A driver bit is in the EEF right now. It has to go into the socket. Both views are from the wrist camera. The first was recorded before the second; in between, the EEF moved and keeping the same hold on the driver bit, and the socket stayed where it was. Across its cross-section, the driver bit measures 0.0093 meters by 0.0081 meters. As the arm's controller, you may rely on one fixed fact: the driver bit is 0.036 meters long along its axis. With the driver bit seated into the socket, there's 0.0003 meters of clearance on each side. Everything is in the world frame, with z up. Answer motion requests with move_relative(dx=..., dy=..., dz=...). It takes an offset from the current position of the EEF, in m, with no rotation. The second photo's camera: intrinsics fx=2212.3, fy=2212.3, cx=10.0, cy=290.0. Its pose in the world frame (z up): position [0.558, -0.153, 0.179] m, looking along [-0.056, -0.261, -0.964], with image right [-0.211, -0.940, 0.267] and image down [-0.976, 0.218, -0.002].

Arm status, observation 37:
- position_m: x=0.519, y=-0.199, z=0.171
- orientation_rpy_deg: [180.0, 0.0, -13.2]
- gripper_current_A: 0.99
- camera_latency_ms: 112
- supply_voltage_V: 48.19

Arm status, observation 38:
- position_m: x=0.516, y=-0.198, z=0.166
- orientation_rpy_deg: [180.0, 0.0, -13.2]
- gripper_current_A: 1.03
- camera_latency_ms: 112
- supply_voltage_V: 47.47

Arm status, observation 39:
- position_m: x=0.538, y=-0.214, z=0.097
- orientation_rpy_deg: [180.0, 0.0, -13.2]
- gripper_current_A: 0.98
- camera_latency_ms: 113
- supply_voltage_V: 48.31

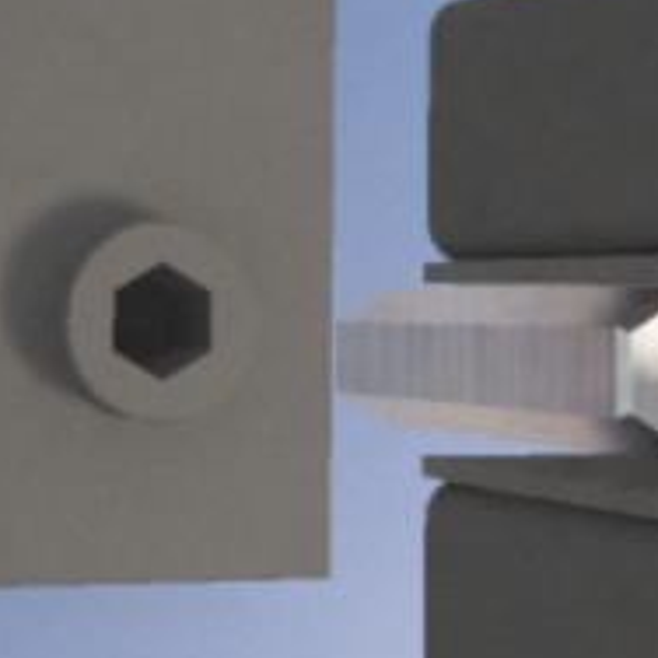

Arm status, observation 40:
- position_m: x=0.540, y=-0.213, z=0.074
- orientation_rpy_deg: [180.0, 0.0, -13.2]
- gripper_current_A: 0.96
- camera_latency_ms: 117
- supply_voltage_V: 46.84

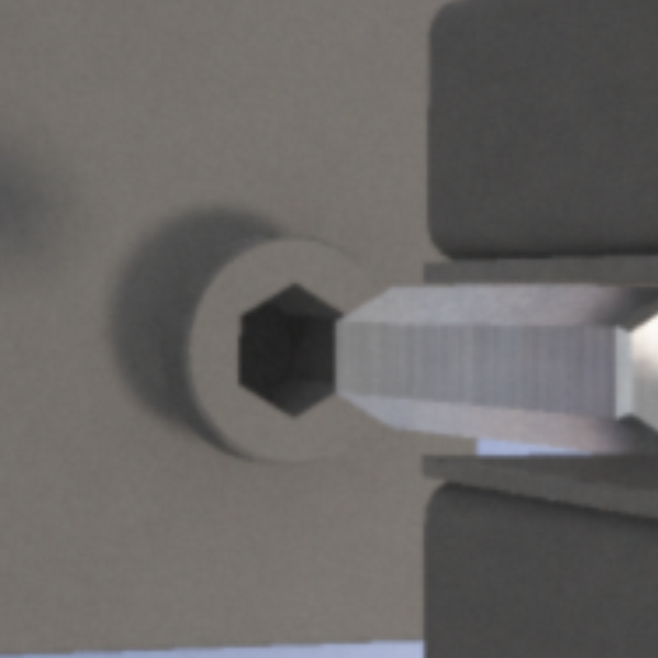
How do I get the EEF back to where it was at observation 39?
move_relative(dx=-0.002, dy=-0.001, dz=0.023)
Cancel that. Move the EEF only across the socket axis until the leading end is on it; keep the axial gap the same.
move_relative(dx=0.000, dy=0.000, dz=0.000)
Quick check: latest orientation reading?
[180.0, 0.0, -13.2]
